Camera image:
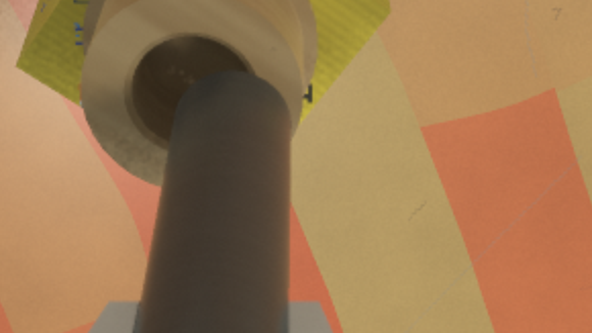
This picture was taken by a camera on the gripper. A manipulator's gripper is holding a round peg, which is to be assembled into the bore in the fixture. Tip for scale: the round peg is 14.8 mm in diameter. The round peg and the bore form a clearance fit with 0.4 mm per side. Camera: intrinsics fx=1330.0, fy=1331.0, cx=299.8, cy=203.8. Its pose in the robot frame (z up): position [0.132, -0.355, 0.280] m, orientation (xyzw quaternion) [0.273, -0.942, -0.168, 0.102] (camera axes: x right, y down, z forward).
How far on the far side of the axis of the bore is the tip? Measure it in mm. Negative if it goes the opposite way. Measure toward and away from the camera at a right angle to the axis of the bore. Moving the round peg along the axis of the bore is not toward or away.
+2.2
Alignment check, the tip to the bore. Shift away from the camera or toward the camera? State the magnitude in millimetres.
2.2 mm toward
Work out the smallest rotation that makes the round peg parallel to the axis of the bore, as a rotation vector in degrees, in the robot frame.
[0, 0, 0]
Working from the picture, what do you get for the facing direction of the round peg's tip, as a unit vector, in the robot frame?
[-0.01, -0.17, -0.99]
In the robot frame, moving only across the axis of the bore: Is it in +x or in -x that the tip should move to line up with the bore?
+x
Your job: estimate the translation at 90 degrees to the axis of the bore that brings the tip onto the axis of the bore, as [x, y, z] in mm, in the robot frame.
[6.0, 0.4, -0.1]
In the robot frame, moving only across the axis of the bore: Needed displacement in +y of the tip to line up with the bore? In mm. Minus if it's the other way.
+0.4
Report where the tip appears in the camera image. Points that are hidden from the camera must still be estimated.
(233, 117)
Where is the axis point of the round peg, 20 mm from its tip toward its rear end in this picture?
(226, 194)
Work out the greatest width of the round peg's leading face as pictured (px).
85
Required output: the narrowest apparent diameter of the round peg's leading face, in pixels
75
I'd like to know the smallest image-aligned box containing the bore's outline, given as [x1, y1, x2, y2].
[130, 38, 253, 150]
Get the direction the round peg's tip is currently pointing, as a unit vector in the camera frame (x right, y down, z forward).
[0.00, -0.50, 0.87]
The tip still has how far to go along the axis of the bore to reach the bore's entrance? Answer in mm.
0.2 mm
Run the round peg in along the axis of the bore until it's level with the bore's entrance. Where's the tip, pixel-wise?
(233, 116)
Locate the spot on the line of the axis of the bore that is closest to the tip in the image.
(191, 96)
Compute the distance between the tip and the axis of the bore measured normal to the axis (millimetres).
6.0
